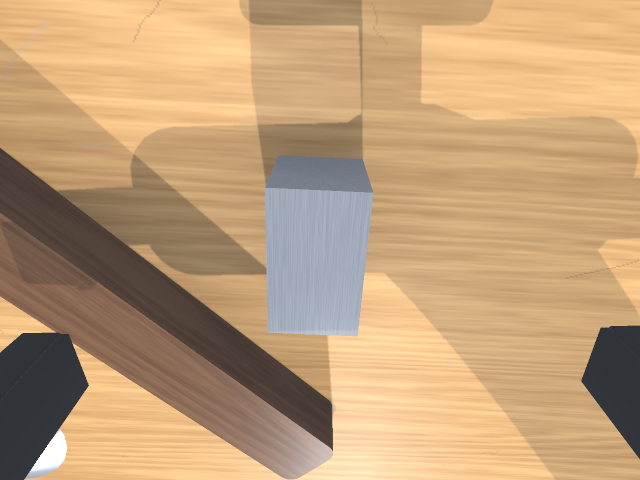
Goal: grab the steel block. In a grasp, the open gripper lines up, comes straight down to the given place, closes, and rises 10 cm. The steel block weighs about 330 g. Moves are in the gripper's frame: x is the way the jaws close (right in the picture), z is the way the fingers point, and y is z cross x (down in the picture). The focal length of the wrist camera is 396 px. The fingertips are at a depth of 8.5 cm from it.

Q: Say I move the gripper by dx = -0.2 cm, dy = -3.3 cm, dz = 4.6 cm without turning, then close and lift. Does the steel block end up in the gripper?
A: No.

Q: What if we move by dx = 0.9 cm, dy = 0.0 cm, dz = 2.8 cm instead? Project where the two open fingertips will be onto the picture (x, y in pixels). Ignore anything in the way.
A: (169, 287) and (563, 281)

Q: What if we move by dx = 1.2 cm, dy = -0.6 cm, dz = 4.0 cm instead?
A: (189, 248) and (555, 242)

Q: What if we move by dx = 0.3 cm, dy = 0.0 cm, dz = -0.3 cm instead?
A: (84, 370) and (612, 365)

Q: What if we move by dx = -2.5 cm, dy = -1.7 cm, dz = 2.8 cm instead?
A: (26, 234) and (445, 227)
